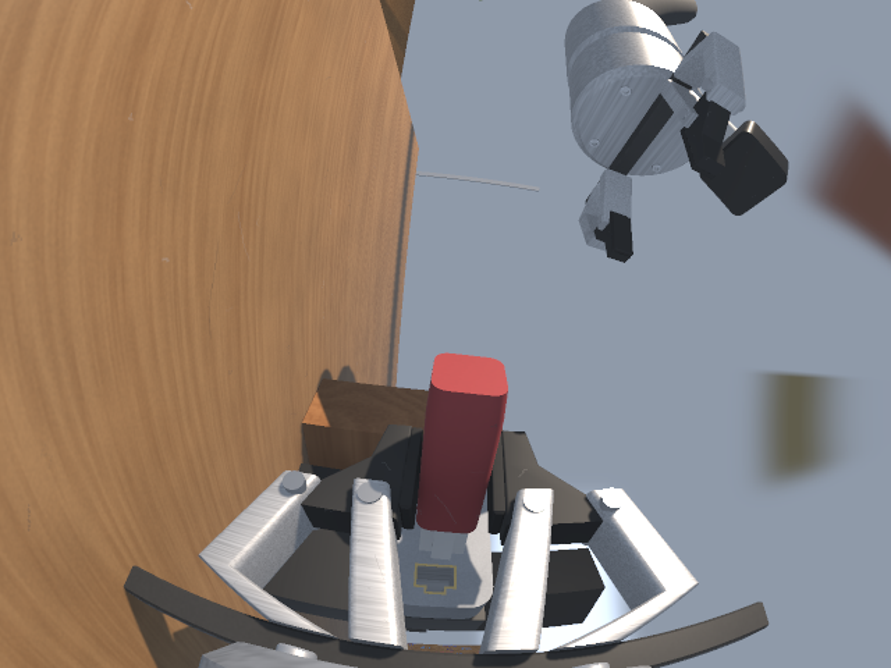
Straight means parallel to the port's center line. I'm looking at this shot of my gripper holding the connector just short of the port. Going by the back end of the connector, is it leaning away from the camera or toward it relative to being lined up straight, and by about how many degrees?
Away from the camera, 9°
